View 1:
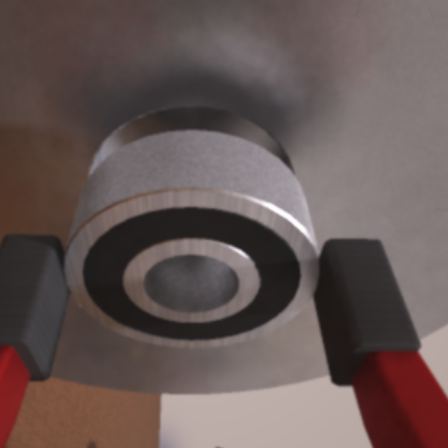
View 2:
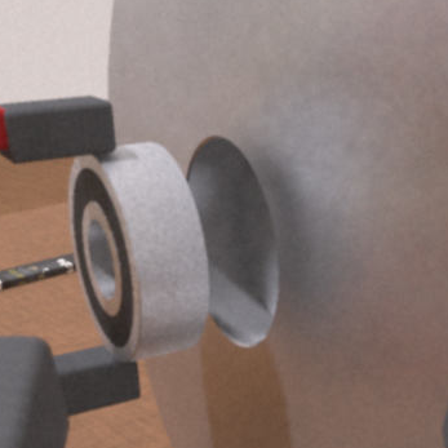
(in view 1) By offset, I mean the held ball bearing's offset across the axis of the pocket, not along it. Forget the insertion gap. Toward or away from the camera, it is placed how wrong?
Too much toward the camera
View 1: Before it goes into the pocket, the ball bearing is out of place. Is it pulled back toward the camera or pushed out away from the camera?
Pulled back
